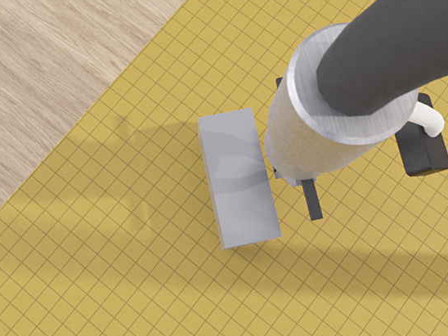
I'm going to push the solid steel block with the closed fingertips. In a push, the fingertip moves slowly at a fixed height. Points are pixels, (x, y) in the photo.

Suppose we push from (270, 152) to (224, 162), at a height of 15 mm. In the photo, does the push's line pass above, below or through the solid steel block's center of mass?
Above it

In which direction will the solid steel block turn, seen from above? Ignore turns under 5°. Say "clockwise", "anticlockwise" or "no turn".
anticlockwise
